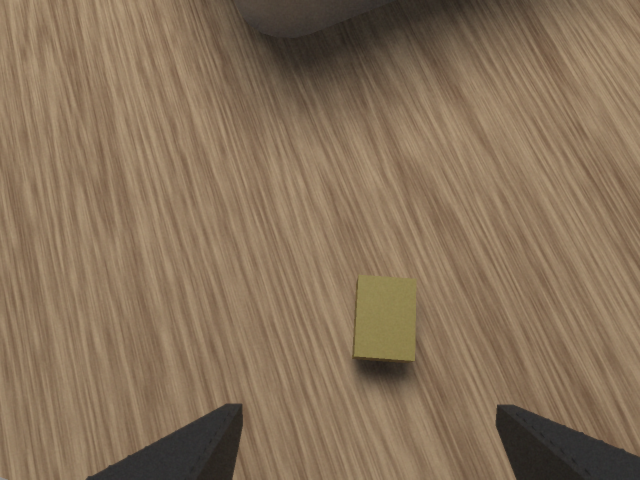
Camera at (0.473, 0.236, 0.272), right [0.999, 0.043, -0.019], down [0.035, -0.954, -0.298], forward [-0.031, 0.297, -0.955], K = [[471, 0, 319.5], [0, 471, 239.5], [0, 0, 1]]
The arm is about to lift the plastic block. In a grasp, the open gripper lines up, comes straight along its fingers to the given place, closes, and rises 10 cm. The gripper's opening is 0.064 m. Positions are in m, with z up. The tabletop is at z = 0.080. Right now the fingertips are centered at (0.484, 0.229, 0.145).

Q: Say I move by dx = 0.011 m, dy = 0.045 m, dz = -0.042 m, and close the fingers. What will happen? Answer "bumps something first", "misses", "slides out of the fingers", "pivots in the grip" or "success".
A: misses

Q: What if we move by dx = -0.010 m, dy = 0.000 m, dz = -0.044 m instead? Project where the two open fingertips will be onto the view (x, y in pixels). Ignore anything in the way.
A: (237, 405) and (424, 406)

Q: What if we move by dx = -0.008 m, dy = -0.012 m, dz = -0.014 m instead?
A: (218, 456) and (451, 458)

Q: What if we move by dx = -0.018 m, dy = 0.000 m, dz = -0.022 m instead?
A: (195, 406) and (409, 407)

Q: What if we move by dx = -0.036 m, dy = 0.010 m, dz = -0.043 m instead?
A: (163, 371) and (346, 371)

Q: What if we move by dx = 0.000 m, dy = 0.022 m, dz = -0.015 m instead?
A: (258, 331) and (474, 331)

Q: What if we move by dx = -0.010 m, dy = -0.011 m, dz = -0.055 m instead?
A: (239, 436) and (418, 437)

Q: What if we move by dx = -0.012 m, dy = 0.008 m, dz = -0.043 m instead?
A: (232, 379) and (417, 380)
